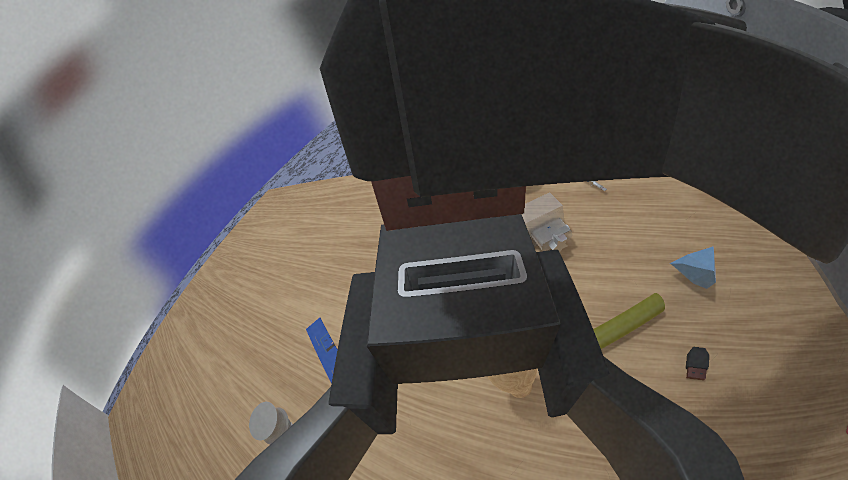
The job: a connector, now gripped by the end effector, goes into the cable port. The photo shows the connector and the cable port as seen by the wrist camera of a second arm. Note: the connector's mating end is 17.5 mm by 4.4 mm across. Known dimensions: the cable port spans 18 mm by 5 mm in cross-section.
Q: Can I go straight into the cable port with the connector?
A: Yes. It's lined up and straight, so push it straight in.
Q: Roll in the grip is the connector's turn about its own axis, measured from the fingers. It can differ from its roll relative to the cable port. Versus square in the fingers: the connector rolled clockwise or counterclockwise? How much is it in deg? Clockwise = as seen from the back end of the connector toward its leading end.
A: 0 degrees
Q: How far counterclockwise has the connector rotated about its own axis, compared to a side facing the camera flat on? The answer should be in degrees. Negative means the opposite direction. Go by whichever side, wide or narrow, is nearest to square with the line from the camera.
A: 1
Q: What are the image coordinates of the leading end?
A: (454, 212)
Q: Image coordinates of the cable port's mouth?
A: (461, 273)
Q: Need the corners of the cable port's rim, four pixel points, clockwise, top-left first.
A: (404, 267), (514, 254), (521, 277), (404, 291)
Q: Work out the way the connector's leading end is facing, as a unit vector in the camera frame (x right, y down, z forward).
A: [0.15, 0.73, 0.67]
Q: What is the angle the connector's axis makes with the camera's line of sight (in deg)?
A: 51 degrees
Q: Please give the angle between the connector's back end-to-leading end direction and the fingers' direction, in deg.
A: 91 degrees
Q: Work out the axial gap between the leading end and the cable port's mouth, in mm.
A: 12.1 mm
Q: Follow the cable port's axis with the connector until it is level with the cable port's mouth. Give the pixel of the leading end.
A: (460, 273)
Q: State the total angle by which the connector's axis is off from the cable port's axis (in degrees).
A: 0 degrees
